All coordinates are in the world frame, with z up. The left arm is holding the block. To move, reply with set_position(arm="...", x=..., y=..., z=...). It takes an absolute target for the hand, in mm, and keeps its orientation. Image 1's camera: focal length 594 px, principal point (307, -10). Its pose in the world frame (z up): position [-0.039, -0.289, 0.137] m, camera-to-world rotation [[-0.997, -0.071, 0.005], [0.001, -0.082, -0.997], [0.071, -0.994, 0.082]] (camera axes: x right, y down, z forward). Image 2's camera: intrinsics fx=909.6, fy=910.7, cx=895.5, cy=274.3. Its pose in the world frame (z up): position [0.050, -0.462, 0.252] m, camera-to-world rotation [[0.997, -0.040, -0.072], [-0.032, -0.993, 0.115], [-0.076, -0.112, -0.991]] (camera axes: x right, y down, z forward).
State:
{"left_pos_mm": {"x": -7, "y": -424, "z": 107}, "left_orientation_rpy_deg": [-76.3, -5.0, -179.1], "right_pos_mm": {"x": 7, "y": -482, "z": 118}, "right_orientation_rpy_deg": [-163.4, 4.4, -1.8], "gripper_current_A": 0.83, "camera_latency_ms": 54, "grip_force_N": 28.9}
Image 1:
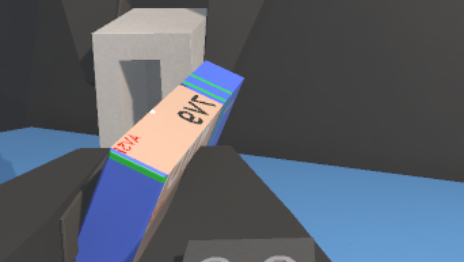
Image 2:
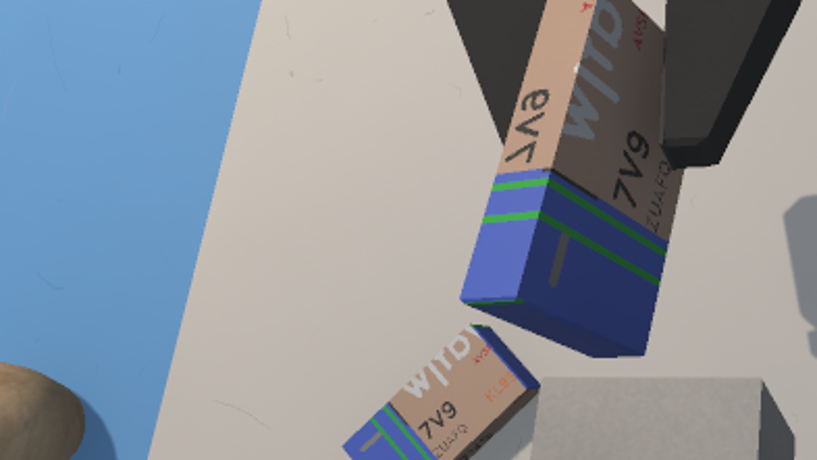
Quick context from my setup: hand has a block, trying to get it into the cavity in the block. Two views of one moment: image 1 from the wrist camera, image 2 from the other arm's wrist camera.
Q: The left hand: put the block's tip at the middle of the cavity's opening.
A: set_position(arm="left", x=14, y=-437, z=106)
